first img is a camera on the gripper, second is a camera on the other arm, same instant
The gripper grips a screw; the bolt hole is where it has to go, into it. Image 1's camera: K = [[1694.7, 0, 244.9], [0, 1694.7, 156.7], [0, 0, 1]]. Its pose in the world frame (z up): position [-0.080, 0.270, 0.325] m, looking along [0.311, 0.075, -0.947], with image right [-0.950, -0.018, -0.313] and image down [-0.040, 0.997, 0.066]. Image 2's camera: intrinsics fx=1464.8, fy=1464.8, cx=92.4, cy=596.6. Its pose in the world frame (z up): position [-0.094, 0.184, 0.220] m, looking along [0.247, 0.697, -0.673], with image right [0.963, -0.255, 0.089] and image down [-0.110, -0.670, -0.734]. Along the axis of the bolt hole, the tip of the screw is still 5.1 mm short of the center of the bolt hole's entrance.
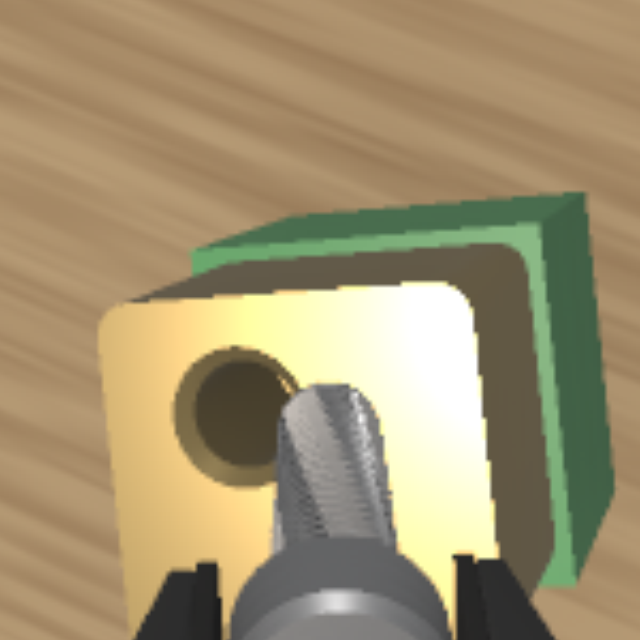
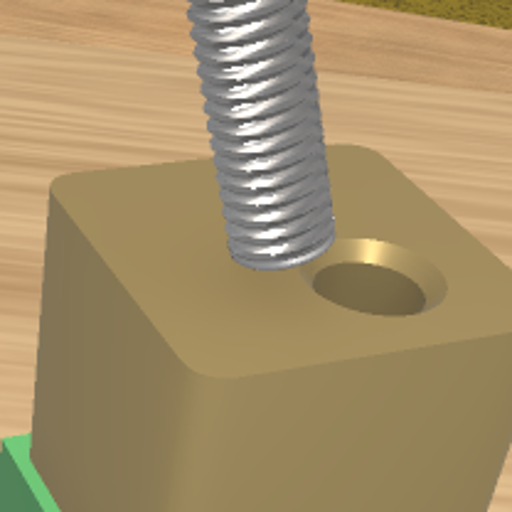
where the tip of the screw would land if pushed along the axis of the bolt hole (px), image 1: (341, 419)
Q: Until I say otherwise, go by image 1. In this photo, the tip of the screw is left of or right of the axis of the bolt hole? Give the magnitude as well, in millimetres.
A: 12.3 mm right
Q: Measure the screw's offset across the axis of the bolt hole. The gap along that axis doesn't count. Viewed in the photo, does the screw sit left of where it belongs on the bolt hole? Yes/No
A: No
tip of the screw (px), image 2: (282, 244)
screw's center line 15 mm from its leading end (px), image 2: (263, 113)
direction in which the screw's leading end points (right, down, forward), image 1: [0.03, -0.19, 0.98]
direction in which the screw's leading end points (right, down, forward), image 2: [0.22, 0.74, 0.63]
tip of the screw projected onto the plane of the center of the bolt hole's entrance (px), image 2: (274, 286)
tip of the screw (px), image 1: (329, 429)
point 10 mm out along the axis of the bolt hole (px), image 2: (392, 194)
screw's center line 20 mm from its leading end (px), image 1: (332, 497)
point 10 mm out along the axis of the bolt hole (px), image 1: (212, 436)
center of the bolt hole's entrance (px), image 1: (240, 417)
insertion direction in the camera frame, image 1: [0.31, -0.07, 0.95]
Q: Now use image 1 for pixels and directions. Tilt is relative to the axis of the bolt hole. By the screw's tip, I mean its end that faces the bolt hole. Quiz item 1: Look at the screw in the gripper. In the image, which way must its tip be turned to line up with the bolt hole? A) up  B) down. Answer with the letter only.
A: B
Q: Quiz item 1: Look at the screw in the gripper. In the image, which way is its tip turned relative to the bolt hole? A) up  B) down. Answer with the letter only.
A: A
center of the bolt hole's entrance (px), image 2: (372, 275)
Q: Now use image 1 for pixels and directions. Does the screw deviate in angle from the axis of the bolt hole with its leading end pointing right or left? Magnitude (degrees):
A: 16 degrees left
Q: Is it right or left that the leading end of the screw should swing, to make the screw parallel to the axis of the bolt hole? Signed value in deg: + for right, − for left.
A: 16
